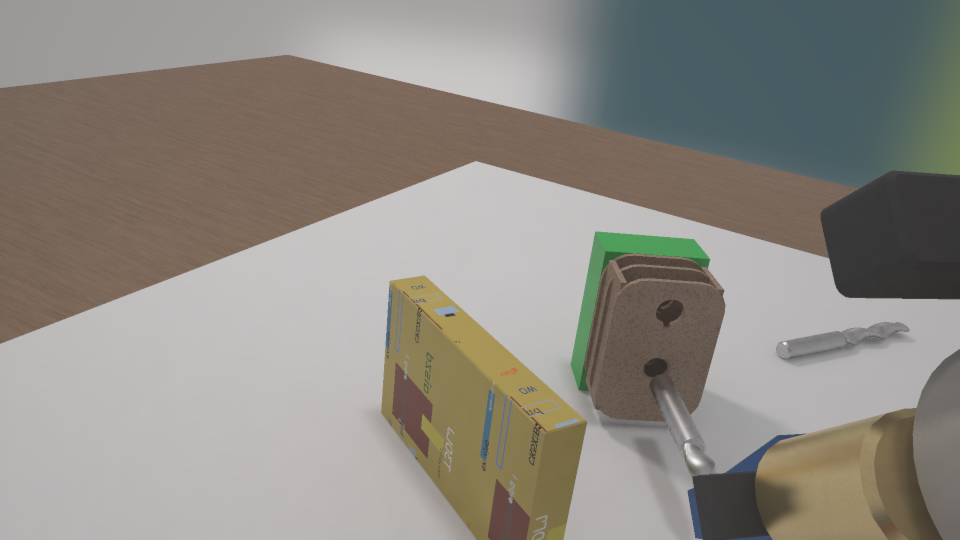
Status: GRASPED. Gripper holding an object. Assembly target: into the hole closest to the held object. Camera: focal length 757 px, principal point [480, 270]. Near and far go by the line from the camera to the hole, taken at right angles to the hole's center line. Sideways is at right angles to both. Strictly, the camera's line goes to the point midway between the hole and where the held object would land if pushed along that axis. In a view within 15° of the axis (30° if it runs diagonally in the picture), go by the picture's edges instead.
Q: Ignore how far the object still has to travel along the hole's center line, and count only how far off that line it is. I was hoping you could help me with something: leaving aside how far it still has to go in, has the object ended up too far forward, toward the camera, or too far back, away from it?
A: back
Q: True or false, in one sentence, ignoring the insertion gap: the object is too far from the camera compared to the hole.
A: True, it is too far from the camera.
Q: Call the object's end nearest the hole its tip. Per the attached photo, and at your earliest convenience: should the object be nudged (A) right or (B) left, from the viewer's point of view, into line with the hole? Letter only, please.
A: A
